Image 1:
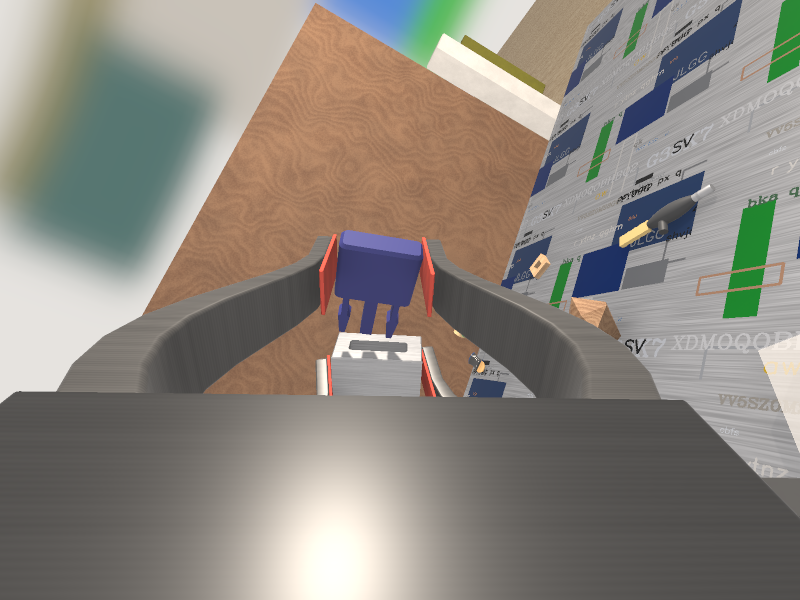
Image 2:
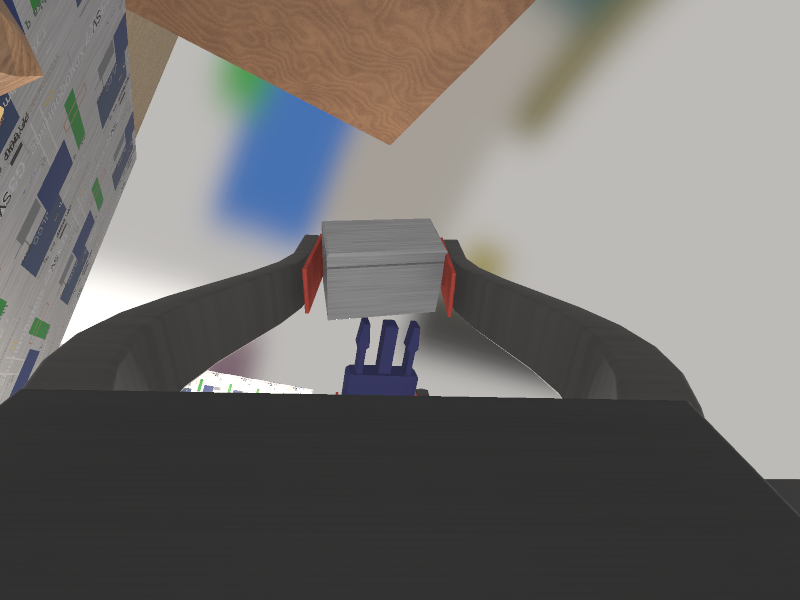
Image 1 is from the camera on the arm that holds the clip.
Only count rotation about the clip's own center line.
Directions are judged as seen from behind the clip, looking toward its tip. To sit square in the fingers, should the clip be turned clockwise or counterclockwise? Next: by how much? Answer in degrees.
Counterclockwise, 2°
